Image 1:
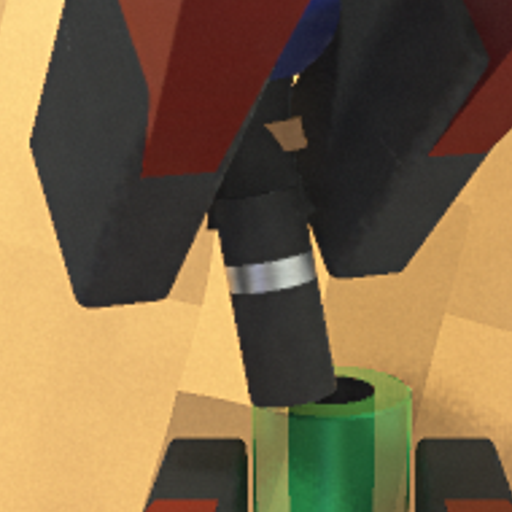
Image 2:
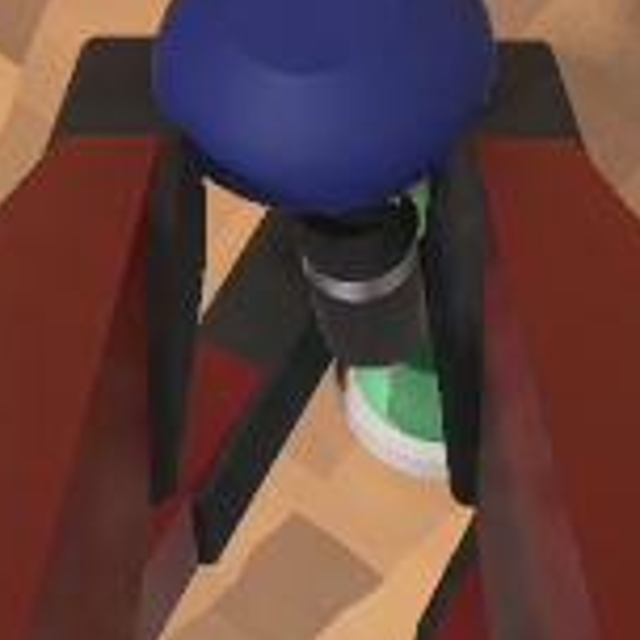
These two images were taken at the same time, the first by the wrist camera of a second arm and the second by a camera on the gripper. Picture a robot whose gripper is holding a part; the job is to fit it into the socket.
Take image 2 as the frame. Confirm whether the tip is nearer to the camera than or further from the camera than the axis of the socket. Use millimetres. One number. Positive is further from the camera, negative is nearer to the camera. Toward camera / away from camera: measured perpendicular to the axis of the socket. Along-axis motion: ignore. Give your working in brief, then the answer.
Image 2: tip at (373, 322), socket at (453, 278)
Image 1: tip at (294, 396), socket at (331, 389)
Let g be the gap along the axis, d the offset away from image 2's camera, and s the offset to the right in image 2
s ≈ -6.7 mm
In image 2 it looks -4.8 mm out along the axis: 0.35 g + 0.93 d + 0.05 s = -4.8
In image 1 it looks -0.7 mm out along the axis: 0.94 g + 0.3 d + 0.13 s = -0.7
Solving: g = 1.9 mm, d = -5.5 mm
Final answer: -5.5
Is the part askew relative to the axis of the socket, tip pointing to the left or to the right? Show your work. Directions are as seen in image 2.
Tip at (373, 322)
30 mm back along its center line: (336, 131)
If it were straight, that would be at (378, 187)
The difference has a component of 48.2 px to the left
At about 13.38 px/mm, that's 48.2 / 13.38 = 3.6 mm
Its tail end leans asin(3.6 / 30) = 7° that way, so its tip points to the right
Final answer: right
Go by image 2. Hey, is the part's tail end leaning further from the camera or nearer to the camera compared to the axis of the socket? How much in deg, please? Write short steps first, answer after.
Tip at (373, 322)
30 mm back along its center line: (336, 131)
If it were straight, that would be at (378, 187)
The difference has a component of 55.4 px further from the camera
At about 12.29 px/mm, that's 55.4 / 12.29 = 4.5 mm
Its tail end leans asin(4.5 / 30) = 9° that way, so its tip points nearer to the camera
Final answer: further, 9°
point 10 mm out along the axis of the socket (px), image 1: (331, 305)
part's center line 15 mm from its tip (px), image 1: (269, 260)
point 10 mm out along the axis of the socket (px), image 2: (459, 236)
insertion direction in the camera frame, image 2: [0.02, 0.47, 0.88]
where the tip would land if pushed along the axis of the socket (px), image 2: (373, 329)
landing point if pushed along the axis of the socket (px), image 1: (294, 412)
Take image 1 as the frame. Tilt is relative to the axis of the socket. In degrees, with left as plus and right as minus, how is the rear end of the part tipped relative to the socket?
+10°
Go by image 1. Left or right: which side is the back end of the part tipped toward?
Left
